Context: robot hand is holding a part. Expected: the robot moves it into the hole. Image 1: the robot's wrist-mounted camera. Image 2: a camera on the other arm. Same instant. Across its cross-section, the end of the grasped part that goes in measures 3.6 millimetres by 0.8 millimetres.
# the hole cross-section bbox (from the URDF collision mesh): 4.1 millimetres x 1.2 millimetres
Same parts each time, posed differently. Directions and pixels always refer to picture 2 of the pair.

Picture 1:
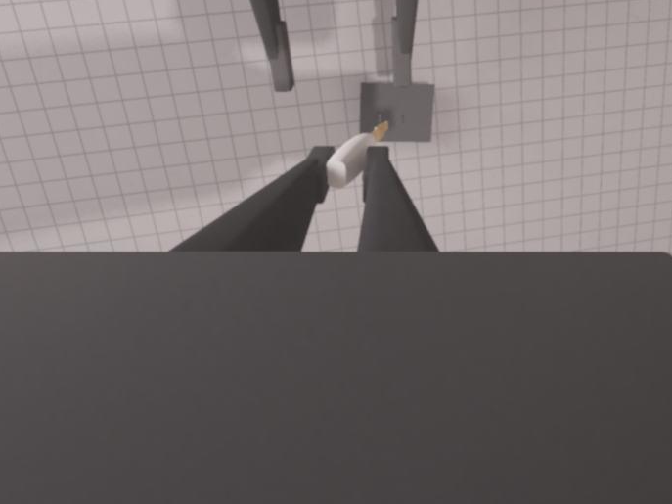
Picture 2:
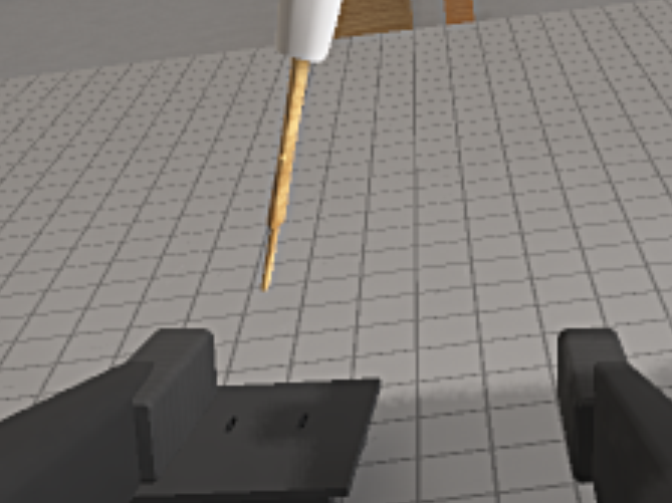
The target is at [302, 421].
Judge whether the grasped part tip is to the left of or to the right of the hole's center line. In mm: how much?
left, 1.0 mm
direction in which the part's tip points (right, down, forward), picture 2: [-0.23, 0.85, 0.47]

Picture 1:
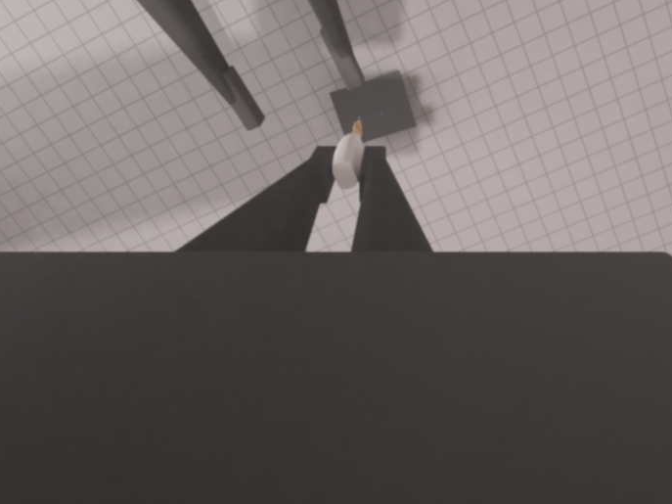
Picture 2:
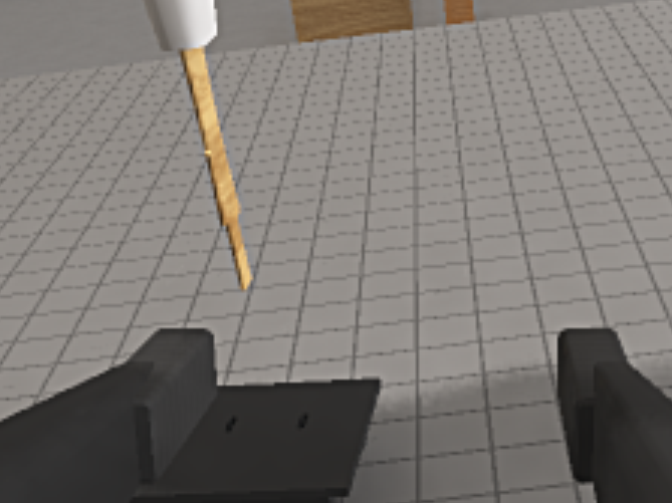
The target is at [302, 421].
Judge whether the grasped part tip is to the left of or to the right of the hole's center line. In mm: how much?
left, 3.6 mm
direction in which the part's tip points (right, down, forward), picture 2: [0.11, 0.86, 0.49]
